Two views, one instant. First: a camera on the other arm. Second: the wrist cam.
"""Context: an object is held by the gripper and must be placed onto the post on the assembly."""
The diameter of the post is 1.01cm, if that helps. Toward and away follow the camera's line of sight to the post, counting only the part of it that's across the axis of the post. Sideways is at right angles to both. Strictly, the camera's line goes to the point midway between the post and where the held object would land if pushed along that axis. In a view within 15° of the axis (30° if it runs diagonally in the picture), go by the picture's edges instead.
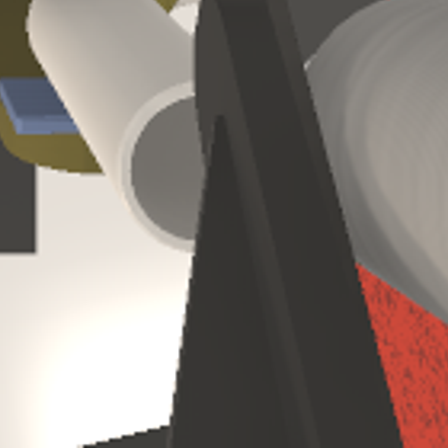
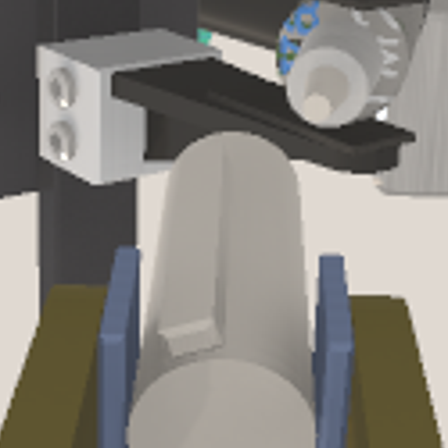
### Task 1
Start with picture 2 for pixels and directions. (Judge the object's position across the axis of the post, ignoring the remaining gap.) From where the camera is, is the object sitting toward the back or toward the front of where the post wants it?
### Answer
back
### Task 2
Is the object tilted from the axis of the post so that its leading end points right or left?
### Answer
Left
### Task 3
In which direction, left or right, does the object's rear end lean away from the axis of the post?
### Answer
Right
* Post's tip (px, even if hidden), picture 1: (322, 98)
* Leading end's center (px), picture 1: (203, 168)
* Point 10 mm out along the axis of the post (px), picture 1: (282, 84)
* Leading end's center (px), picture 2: (232, 192)
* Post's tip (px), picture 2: (316, 108)
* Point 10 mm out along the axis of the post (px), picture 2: (302, 136)
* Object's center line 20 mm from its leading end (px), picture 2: (228, 283)
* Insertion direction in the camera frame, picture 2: [0.28, -0.21, 0.94]
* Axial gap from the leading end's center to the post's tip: 11.9 mm
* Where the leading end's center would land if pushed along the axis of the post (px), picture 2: (254, 155)
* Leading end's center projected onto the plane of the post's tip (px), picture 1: (241, 195)
